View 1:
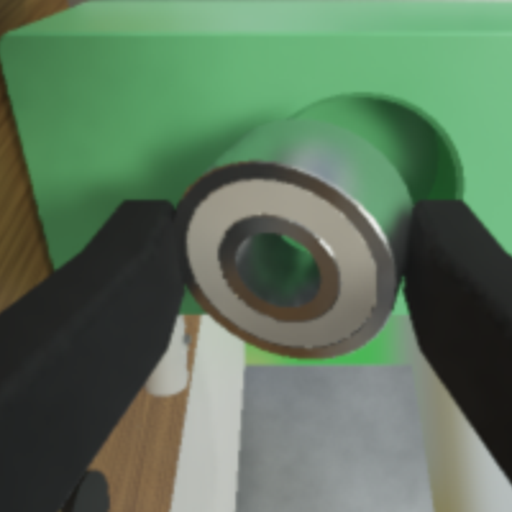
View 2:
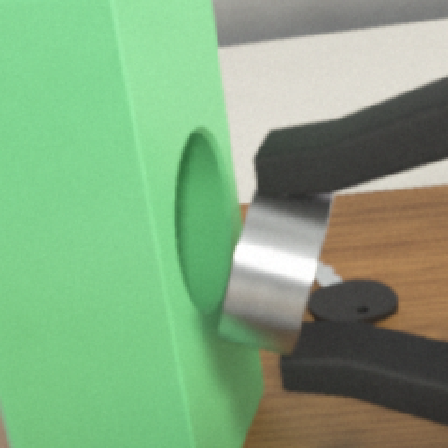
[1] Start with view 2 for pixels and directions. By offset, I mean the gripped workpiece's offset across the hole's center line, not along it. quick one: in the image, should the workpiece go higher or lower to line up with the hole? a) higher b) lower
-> a
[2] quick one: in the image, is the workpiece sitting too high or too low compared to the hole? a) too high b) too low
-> b
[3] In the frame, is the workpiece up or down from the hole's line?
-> It's down from the line in the frame.
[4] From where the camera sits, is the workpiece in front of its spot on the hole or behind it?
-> behind
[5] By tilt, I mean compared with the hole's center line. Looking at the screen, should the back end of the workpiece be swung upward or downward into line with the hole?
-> upward
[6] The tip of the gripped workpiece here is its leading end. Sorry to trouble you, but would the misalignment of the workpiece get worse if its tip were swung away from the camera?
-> No
